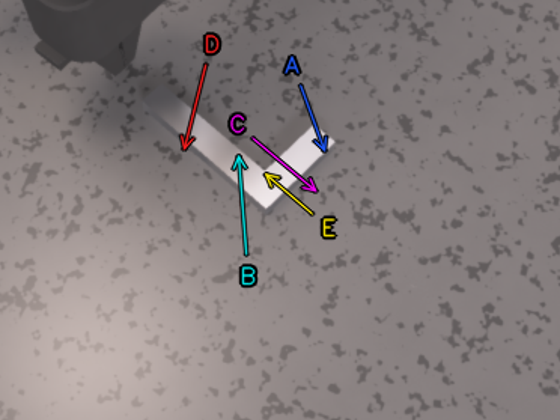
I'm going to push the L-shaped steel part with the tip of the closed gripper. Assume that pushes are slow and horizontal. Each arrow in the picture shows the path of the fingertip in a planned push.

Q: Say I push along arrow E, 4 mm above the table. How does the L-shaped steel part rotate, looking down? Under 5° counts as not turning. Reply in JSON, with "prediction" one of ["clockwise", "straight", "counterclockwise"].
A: {"prediction": "straight"}
